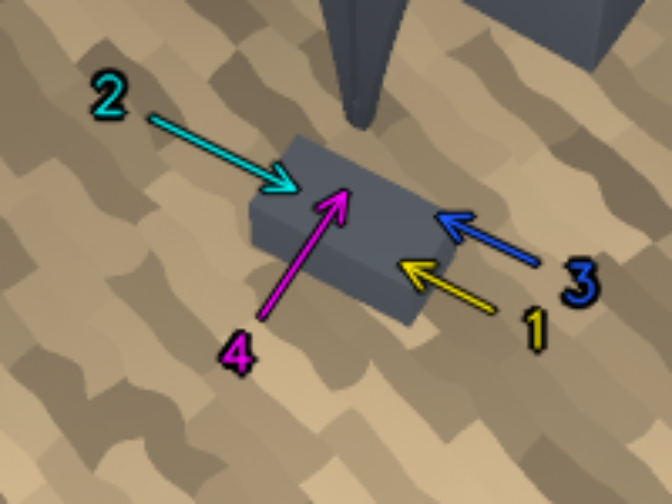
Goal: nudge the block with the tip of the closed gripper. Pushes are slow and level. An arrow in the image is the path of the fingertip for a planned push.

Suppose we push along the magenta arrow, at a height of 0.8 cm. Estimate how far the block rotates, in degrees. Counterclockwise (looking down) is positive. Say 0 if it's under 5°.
-42
